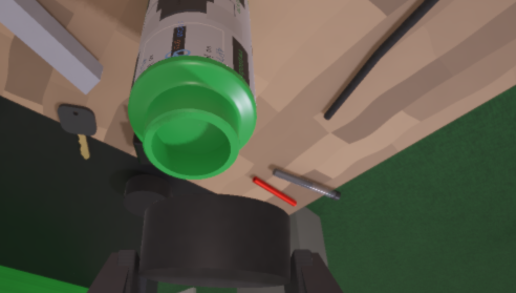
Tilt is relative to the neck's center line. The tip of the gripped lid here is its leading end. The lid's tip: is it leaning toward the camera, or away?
toward
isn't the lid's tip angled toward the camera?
yes
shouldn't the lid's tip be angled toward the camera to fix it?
no
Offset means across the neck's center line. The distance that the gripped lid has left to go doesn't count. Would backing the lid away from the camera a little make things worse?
No
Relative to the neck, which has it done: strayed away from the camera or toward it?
toward
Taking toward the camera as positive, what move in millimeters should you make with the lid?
-15 mm
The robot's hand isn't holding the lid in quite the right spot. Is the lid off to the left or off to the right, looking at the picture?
It's off to the right.
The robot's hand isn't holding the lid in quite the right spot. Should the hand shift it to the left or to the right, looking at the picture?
It should shift it to the left.
